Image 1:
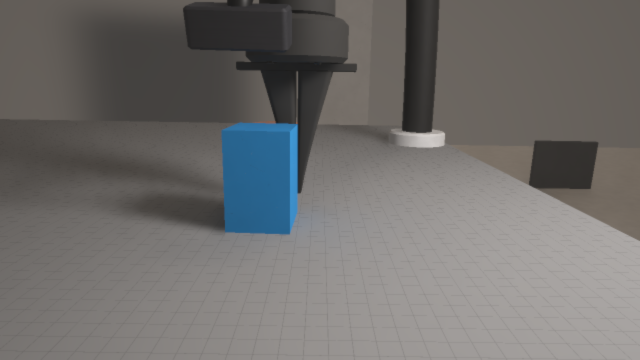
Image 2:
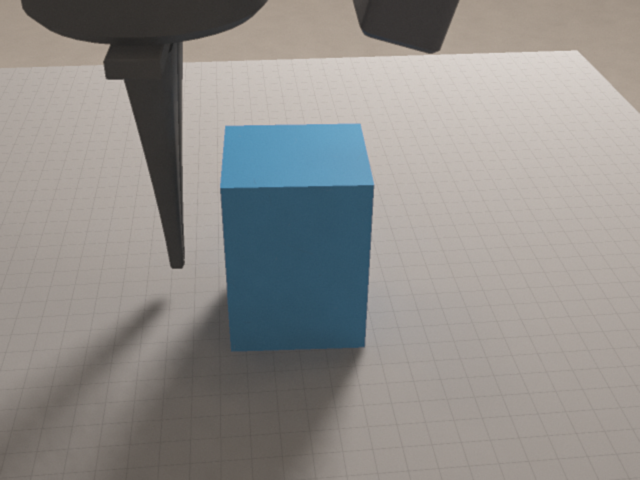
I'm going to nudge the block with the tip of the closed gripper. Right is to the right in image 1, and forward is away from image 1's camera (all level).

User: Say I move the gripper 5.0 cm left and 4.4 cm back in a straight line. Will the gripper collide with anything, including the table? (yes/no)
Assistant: yes
